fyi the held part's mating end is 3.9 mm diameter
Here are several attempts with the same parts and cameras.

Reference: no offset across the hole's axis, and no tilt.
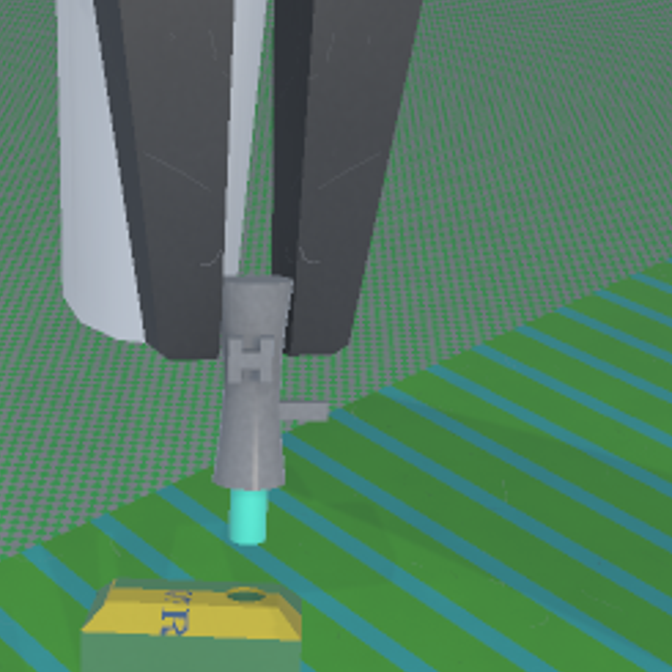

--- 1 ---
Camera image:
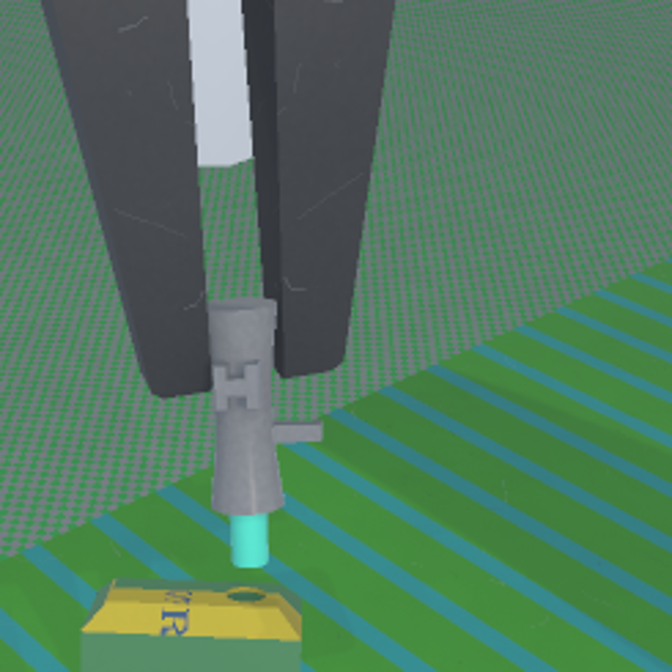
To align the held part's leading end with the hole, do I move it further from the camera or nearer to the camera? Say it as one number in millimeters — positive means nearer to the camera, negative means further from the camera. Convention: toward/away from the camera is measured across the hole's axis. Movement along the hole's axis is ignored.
-1
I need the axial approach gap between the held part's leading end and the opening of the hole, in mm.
4

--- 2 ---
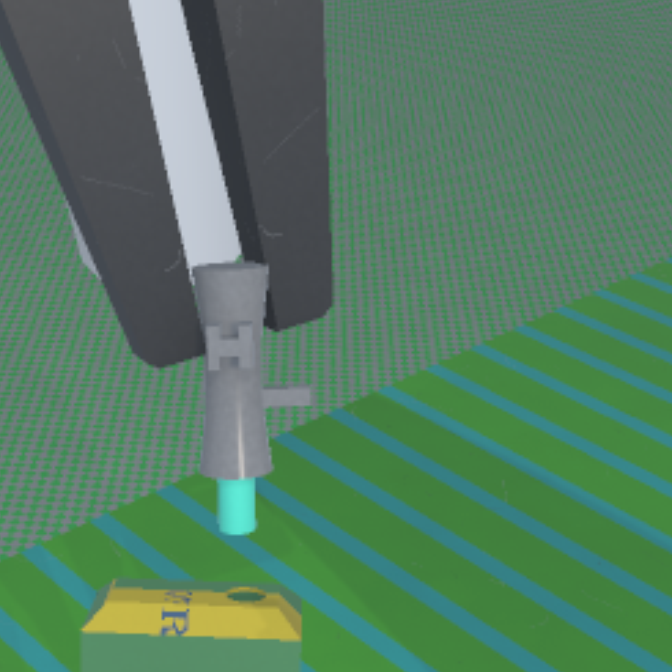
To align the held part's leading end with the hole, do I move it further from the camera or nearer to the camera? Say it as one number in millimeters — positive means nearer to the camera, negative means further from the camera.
-1
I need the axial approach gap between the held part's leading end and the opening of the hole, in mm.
8

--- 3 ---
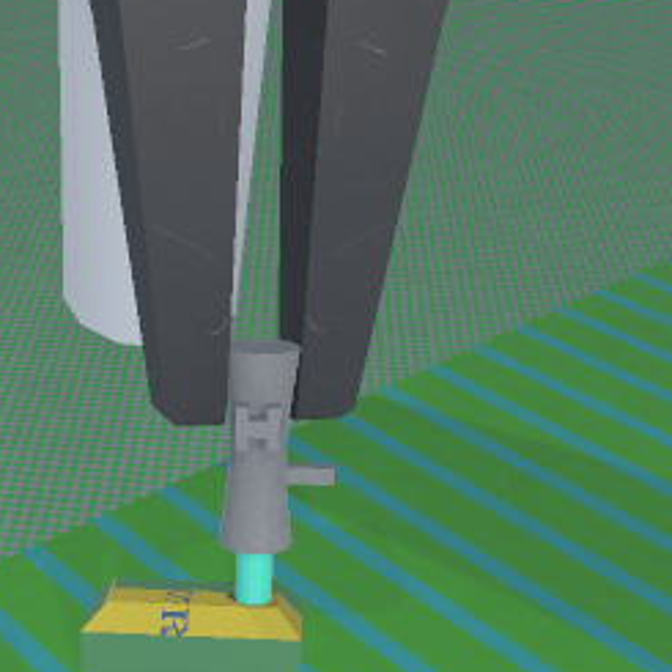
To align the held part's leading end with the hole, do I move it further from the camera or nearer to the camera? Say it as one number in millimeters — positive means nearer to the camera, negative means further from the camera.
-2
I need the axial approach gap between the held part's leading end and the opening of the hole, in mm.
0

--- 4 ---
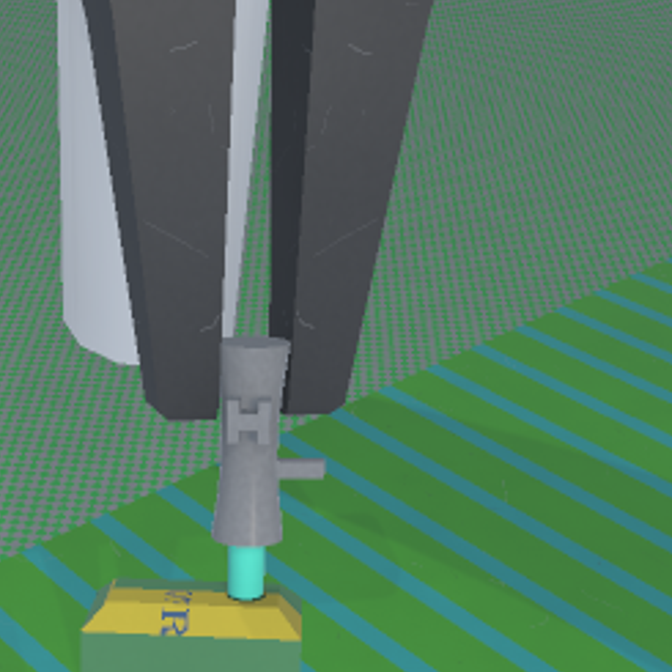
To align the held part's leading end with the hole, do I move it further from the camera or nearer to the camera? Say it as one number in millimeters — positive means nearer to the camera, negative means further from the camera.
0
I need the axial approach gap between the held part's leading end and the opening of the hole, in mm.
0

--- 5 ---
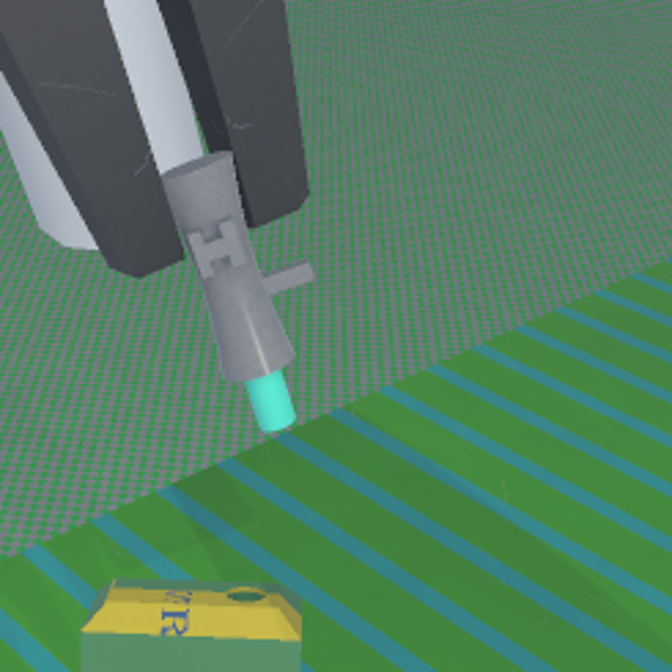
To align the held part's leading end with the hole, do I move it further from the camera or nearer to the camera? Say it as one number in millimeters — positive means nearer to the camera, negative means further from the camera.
1
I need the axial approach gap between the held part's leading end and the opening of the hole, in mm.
18
